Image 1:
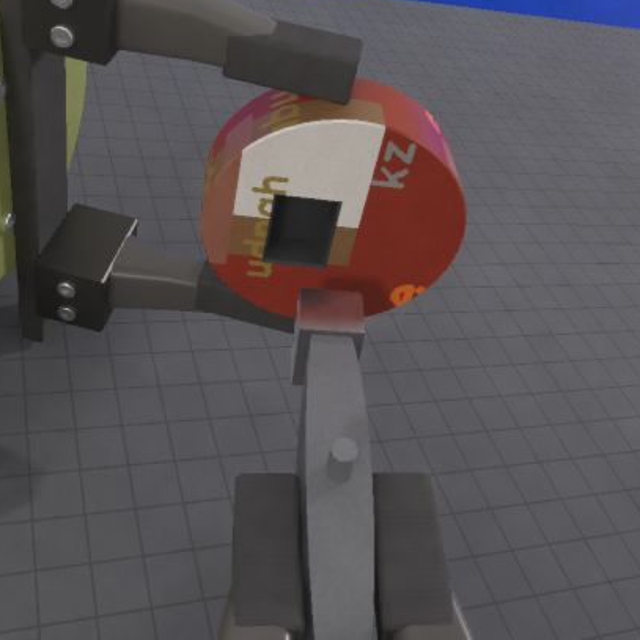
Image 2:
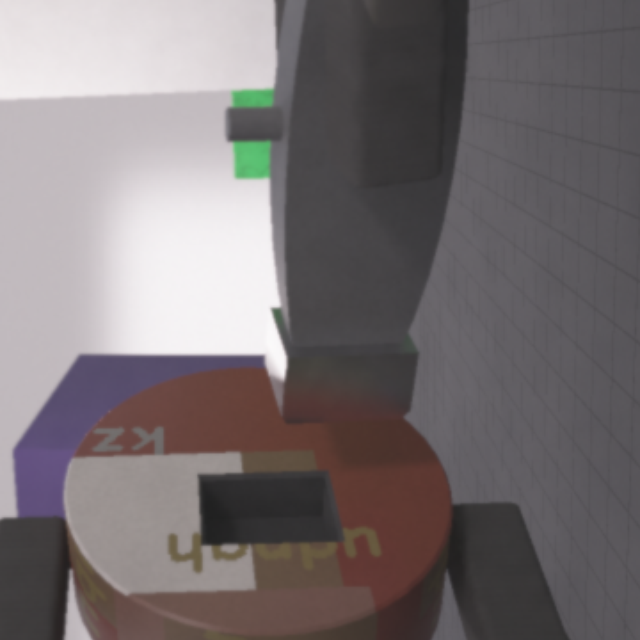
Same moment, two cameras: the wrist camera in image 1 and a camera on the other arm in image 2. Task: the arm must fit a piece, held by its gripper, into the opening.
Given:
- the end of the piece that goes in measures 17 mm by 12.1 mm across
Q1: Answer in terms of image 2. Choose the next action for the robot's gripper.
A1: Swing the piece's back end 2.7° to the left, pivoting on its leading end. Turn it 4.2° clockwise, as seen from its back end. Shift the piece 8.5 mm to the left and 7.7 mm nearer to the camera. Then slide it straight in.

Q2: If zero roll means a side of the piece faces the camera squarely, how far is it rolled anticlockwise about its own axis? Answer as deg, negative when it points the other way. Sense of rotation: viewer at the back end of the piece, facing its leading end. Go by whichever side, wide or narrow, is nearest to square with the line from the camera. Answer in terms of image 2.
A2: 17.1

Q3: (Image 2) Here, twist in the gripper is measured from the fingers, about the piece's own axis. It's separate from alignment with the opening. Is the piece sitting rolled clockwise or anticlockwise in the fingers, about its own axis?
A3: Clockwise
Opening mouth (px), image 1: (300, 233)
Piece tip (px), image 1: (325, 315)
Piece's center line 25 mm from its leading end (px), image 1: (329, 424)
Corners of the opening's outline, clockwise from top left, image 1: (276, 196), (338, 203), (323, 266), (264, 260)
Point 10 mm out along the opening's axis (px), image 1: (302, 267)
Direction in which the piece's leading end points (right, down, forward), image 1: [0.03, -0.65, 0.76]
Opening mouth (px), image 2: (267, 506)
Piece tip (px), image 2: (334, 396)
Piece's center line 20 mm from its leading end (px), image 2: (347, 268)
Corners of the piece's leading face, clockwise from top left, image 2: (271, 375), (377, 370), (400, 419), (286, 424)
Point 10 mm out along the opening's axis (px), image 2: (268, 447)
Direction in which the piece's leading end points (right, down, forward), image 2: [0.00, 0.90, 0.43]
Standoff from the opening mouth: 13.2 mm
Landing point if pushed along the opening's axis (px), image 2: (330, 472)
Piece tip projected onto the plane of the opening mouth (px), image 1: (322, 269)
